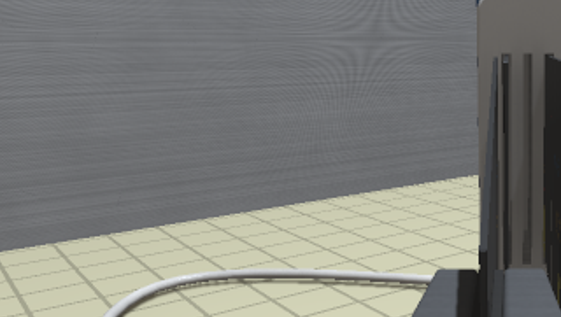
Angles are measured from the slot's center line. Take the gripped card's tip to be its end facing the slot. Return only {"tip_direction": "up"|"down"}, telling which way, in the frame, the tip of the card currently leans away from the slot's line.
{"tip_direction": "up"}
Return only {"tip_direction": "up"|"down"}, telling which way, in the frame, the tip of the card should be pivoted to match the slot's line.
{"tip_direction": "down"}
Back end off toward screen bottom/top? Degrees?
Toward screen bottom, 13°
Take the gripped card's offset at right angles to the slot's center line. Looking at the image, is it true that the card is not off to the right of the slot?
Yes
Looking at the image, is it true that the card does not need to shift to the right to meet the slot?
No
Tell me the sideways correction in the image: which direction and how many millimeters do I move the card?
Right, 8 mm
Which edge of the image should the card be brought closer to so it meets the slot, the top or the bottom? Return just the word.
bottom
